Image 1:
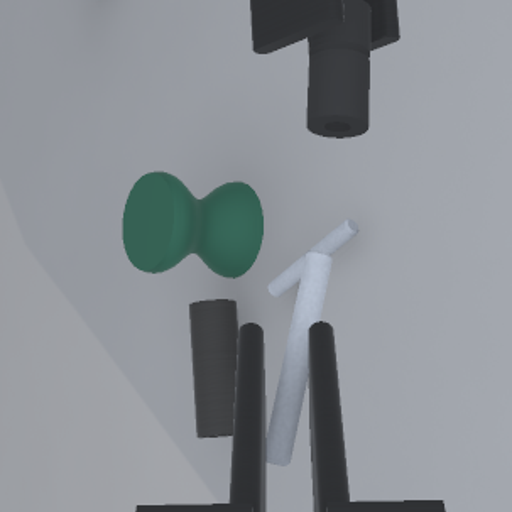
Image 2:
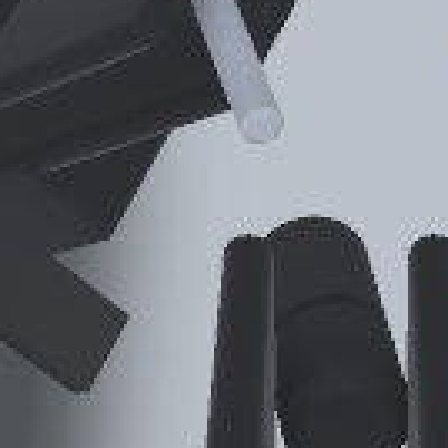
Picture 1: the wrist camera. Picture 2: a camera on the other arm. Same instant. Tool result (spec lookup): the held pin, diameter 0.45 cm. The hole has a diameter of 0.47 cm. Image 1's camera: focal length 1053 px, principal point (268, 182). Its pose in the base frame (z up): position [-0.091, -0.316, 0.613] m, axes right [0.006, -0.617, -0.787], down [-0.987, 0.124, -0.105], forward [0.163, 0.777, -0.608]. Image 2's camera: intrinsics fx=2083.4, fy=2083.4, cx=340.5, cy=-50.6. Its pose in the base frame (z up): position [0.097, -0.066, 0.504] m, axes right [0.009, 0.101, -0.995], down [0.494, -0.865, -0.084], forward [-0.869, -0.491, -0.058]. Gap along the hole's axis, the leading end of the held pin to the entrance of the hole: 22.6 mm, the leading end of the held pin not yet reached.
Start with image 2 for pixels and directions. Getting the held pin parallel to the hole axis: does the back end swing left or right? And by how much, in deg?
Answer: Right, 5°
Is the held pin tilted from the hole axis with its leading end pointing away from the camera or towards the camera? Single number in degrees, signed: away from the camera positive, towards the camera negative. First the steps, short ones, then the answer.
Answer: Leading end at (263, 129)
20 mm back along its center line: (220, 20)
If it were straight, that would be at (241, 38)
The difference has a component of 23.1 px towards the camera
At about 8.25 px/mm, that's 23.1 / 8.25 = 2.8 mm
Its back end leans asin(2.8 / 20) = 8° that way, so its leading end points away from the camera
Answer: 8
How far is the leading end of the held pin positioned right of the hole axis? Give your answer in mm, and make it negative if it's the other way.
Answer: -1.2
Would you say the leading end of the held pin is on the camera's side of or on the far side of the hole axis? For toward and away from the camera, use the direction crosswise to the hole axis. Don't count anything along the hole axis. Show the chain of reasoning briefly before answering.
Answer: Image 2: leading end at (263, 129), hole at (309, 267)
Image 1: leading end at (320, 253), hole at (337, 127)
Let g be the gap along the axis, d the offset away from image 2's camera, and s the offset to the right in image 2
s ≈ -1.2 mm
In image 2 it looks 14.3 mm out along the axis: 0.56 g - 0.83 d = 14.3
In image 1 it looks 21.0 mm out along the axis: 0.93 g - 0.2 d + 0.31 s = 21.0
Solving: g = 22.5 mm, d = -2.0 mm
Answer: Camera's side
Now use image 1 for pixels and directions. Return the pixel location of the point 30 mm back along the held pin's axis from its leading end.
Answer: (281, 433)
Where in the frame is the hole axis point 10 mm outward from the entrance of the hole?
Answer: (335, 181)
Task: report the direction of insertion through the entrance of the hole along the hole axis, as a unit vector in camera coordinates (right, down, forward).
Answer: [0.05, -0.95, 0.32]
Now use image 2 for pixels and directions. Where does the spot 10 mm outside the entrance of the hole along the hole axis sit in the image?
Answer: (294, 209)
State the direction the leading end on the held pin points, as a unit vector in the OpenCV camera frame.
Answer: [0.26, 0.51, -0.82]
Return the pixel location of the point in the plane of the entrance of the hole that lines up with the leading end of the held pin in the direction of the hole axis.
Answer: (292, 253)
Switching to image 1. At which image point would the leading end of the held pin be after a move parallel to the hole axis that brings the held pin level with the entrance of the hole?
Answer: (324, 126)
